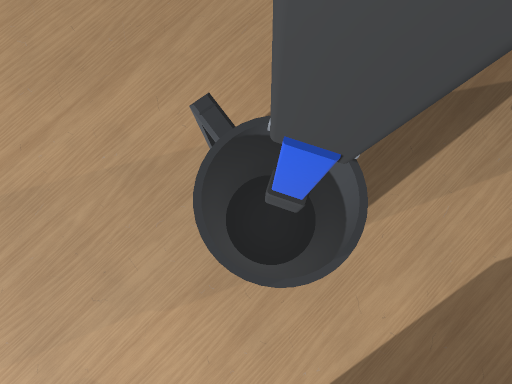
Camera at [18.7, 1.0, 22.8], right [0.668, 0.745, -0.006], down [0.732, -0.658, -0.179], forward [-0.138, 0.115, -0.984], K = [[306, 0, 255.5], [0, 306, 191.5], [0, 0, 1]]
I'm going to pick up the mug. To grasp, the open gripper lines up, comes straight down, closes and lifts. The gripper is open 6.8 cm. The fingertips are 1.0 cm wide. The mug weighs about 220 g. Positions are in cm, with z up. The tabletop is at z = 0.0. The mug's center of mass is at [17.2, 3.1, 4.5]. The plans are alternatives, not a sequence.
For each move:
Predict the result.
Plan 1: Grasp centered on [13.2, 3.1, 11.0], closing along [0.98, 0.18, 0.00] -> The fingers miss it, and close on air.
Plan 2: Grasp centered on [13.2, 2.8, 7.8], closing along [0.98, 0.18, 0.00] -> It's held firmly, and lifts cleanly.
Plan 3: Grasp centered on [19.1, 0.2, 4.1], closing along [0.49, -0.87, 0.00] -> It's held firmly, and lifts cleanly.
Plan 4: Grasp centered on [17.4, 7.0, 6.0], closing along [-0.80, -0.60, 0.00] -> A finger hits the mug on the way in.
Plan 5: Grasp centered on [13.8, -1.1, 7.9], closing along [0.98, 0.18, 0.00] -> A finger hits the mug on the way in.
